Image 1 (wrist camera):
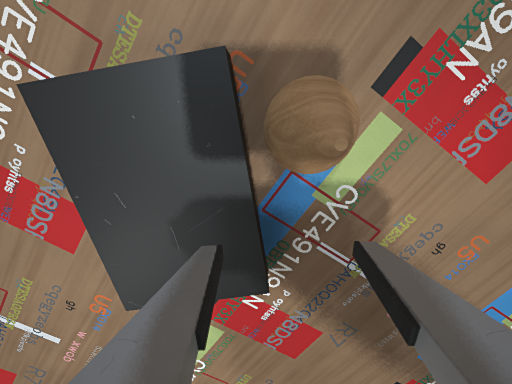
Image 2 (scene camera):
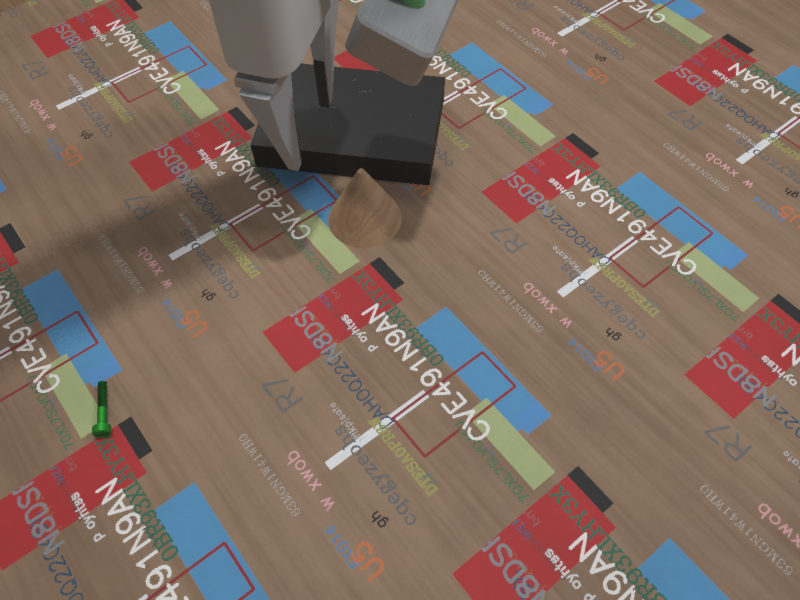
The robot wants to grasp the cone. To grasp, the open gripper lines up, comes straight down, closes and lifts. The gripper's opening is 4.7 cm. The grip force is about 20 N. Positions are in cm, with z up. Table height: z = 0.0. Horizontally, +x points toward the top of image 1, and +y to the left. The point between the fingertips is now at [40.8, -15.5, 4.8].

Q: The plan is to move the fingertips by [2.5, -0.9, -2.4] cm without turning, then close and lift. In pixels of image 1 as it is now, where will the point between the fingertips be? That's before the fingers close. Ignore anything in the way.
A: [304, 165]

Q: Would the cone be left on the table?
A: Yes.

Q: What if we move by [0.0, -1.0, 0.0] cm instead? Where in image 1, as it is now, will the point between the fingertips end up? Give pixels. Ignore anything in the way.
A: [314, 249]
